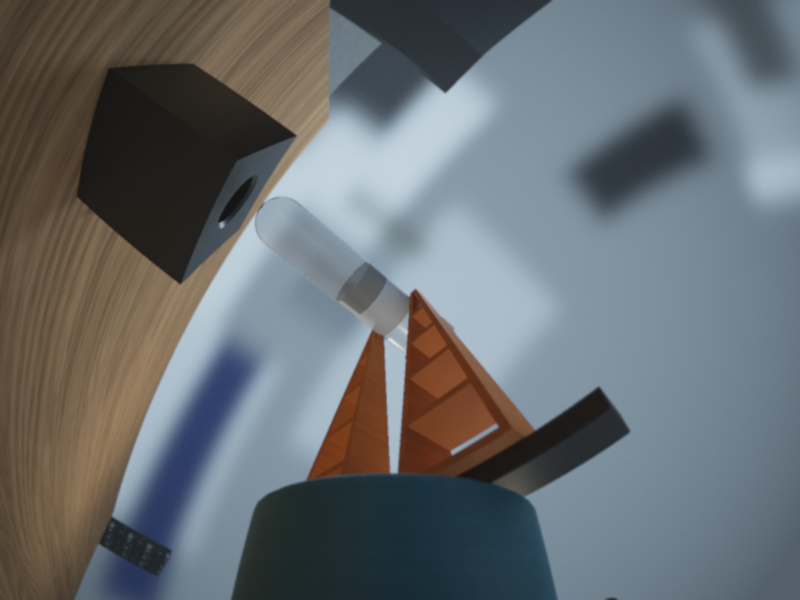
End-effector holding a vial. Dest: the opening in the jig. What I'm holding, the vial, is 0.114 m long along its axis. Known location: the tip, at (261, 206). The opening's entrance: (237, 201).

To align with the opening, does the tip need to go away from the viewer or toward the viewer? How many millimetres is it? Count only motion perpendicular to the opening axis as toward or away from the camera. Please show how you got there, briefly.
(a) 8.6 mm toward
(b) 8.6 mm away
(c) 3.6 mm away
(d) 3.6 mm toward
Tip at (261, 206), opening at (237, 201)
Gap along the axis ≈ 10.0 mm
Pushed straight in, it lands at (245, 194)
Its miss has a component of 1.7 px away from the viewer
Scale that way ≈ 0.47 px/mm
Offset = 1.7 / 0.47 = 3.6 mm
So: d
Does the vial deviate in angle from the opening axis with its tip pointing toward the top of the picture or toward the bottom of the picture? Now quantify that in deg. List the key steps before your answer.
Tip at (261, 206)
50 mm back along its center line: (342, 272)
If it were straight, that would be at (345, 268)
The difference has a component of 5.4 px toward the bottom of the picture
At about 2.09 px/mm, that's 5.4 / 2.09 = 2.6 mm
Its tail end leans asin(2.6 / 50) = 3° that way, so its tip points toward the top of the picture
So: Up, 3°
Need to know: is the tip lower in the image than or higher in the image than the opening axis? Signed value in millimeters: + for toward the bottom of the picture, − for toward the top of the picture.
-4.7
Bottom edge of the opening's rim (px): (221, 225)
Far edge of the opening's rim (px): (242, 204)
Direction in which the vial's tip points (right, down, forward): [-0.72, -0.60, -0.34]
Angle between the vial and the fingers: 90°
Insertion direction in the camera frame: [-0.76, -0.56, -0.32]
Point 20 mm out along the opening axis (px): (271, 226)
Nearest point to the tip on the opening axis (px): (254, 214)
